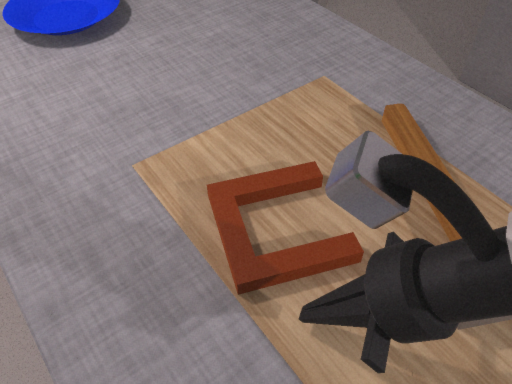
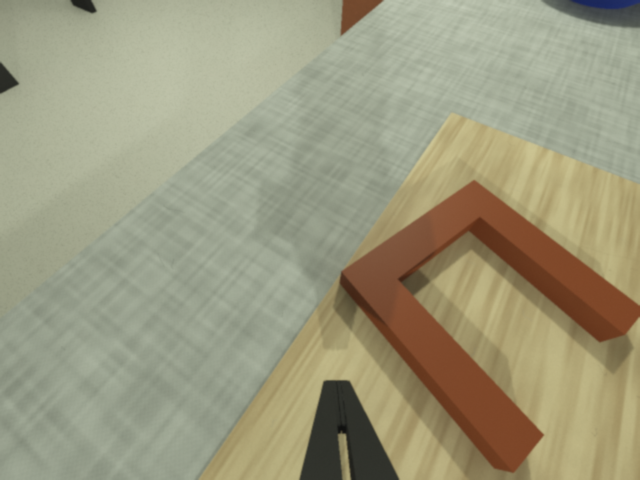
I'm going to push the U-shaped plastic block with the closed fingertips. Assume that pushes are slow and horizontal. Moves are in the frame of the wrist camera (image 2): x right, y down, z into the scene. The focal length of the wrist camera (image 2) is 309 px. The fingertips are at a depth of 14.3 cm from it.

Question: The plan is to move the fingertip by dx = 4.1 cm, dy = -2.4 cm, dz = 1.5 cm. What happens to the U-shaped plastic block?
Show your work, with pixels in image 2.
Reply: The push goes from (336, 383) to (415, 323).
In image 2, it goes mostly right.
The center of mass is at (466, 281).
The push's line passes through the center of mass.
Pushing right, through the center of mass, slides it with almost no turn.
Answer: It slides along with almost no turn.
